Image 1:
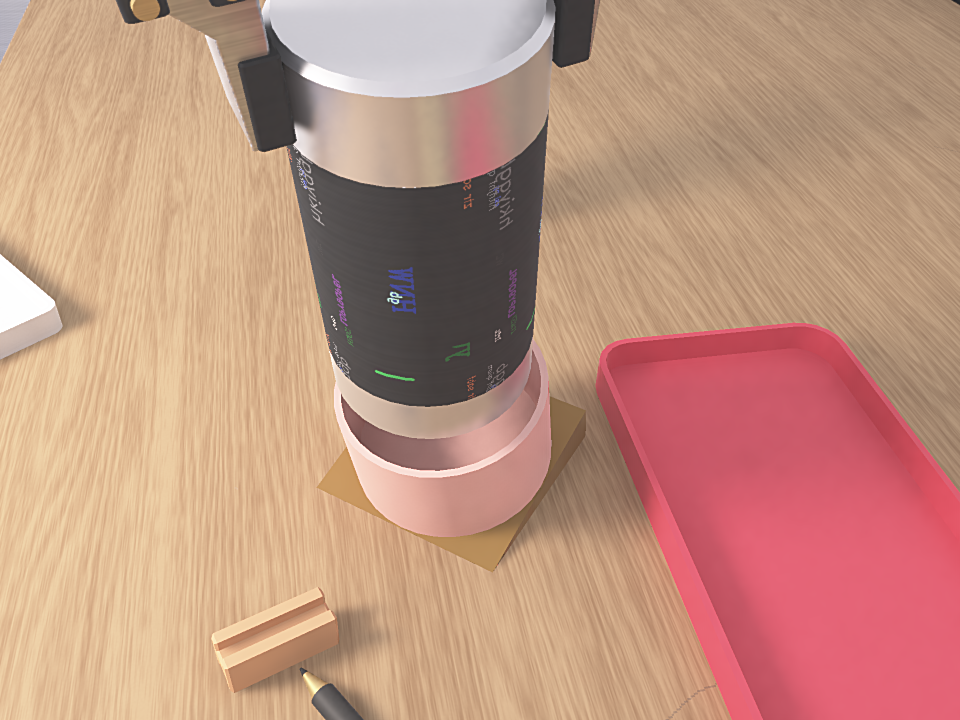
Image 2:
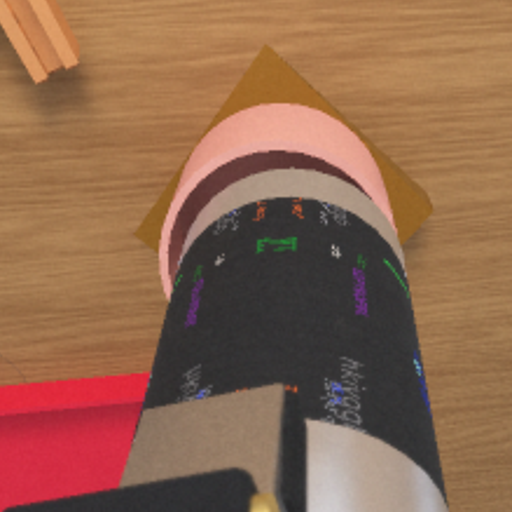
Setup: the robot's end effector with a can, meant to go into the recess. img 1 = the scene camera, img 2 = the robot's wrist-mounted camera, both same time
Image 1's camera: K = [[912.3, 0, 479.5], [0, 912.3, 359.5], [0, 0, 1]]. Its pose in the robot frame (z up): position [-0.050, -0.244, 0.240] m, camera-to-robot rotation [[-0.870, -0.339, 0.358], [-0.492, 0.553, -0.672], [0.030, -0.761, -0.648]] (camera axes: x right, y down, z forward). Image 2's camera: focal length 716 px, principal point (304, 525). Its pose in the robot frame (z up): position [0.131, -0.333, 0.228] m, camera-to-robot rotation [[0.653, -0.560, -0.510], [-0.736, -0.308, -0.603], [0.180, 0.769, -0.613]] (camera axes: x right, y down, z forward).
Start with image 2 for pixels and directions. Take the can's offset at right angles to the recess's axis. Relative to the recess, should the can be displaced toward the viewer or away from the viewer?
Away from the viewer
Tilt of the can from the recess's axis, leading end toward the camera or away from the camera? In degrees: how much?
5 deg toward
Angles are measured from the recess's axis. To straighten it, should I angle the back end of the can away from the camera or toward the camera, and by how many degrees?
Toward the camera, 5 degrees
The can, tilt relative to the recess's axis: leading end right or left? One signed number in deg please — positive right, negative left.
1
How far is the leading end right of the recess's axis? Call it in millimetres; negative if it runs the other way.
4
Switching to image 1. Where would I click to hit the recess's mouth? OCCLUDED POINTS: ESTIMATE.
(440, 384)
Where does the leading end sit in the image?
(432, 359)
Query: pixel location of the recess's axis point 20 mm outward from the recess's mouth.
(432, 344)
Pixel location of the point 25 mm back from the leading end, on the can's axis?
(429, 307)
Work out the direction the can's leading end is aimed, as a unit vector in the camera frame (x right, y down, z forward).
[0.00, 0.62, 0.79]
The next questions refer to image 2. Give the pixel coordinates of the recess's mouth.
(280, 272)
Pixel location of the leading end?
(292, 281)
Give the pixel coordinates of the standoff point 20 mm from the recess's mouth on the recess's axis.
(278, 303)
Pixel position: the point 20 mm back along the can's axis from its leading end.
(291, 321)
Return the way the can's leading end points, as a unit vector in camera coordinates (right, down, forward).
[0.01, -0.74, 0.68]
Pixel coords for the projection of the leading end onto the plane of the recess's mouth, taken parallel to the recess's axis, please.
(292, 269)
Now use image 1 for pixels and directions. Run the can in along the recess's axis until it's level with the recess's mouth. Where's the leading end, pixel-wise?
(436, 375)
